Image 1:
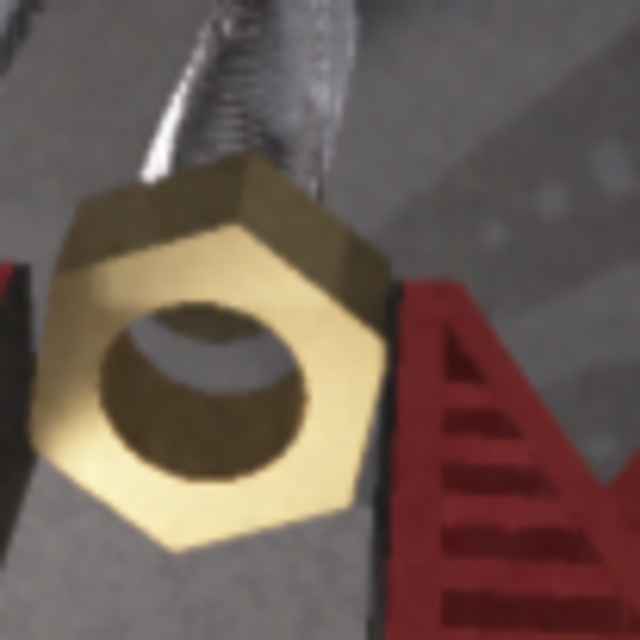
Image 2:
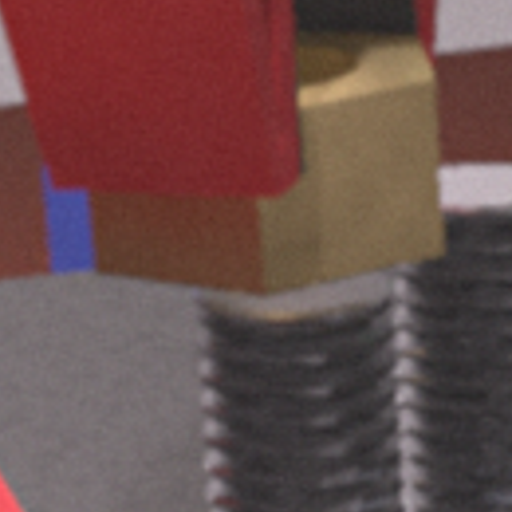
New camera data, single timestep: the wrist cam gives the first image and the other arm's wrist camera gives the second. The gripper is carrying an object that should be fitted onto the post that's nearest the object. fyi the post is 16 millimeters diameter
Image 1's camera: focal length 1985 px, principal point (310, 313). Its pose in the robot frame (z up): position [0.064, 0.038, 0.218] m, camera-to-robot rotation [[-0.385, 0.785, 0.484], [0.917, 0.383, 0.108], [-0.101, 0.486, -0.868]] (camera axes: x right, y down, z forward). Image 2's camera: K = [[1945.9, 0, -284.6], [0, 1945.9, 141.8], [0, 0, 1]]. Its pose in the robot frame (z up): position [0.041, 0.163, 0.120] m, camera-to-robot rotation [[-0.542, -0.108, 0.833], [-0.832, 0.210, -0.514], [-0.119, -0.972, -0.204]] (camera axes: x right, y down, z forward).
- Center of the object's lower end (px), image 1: (221, 307)
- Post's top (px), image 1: (210, 266)
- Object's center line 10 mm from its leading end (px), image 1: (208, 370)
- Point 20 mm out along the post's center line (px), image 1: (172, 391)
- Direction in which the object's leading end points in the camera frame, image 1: [0.06, -0.49, 0.87]
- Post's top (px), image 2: (291, 283)
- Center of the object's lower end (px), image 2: (264, 236)
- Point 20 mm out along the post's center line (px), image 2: (276, 37)
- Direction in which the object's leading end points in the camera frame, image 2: [0.14, 0.96, 0.23]
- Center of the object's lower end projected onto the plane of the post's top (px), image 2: (267, 287)
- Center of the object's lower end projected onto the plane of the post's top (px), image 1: (228, 283)
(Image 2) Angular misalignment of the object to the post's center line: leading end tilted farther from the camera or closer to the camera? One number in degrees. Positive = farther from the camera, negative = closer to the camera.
2
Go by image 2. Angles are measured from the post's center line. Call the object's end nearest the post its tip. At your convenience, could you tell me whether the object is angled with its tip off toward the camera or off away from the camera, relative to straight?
Away
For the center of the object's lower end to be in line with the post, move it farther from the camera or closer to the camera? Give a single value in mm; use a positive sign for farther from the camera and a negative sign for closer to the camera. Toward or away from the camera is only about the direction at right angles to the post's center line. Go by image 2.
1
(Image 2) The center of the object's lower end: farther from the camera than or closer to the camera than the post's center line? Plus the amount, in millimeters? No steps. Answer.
Closer, 1 mm
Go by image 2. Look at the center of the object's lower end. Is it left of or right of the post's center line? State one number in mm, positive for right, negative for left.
-2
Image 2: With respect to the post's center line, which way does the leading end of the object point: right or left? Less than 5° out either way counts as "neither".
neither
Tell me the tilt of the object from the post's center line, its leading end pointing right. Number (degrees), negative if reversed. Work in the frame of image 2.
1
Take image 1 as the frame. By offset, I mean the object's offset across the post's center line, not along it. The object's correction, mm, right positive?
-2 mm
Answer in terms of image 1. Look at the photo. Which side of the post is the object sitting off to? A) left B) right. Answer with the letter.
B
